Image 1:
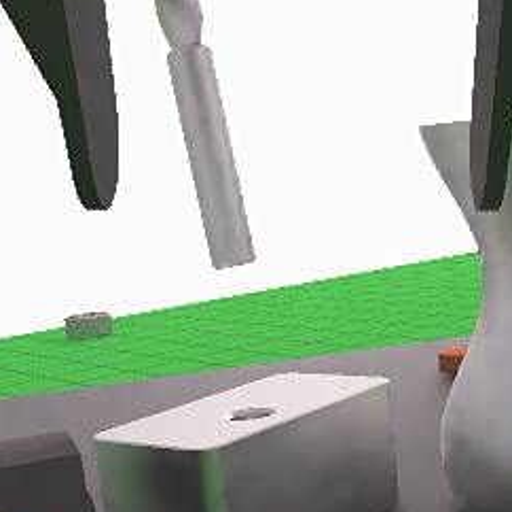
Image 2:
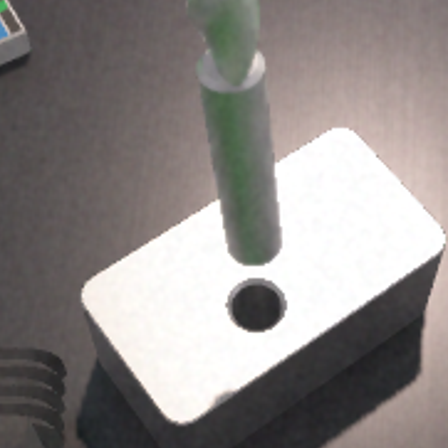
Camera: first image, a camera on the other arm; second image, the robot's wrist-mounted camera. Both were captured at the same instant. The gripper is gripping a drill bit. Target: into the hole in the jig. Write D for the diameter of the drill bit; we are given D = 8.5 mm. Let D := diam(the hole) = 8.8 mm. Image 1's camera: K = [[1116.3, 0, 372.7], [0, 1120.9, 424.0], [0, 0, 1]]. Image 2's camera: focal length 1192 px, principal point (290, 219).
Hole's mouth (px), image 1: (249, 413)
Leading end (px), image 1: (235, 266)
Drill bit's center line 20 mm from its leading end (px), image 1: (211, 159)
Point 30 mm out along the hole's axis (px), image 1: (231, 261)
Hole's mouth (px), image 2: (256, 304)
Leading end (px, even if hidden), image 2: (255, 246)
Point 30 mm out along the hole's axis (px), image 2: (256, 223)
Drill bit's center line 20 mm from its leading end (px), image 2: (243, 164)
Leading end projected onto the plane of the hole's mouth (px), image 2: (255, 324)
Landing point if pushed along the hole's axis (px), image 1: (253, 417)
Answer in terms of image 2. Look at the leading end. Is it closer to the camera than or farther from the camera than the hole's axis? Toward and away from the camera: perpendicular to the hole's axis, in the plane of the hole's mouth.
Closer
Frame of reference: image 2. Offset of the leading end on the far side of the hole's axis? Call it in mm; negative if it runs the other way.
-3.7
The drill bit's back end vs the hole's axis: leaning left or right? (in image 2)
Left
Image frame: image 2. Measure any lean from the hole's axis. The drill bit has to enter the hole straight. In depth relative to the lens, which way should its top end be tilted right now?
Toward the lens
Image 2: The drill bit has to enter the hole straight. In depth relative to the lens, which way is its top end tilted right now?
Away from the lens
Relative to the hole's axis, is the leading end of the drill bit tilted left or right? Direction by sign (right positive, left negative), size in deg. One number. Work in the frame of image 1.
+6
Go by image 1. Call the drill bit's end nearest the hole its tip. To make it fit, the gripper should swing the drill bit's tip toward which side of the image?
Left
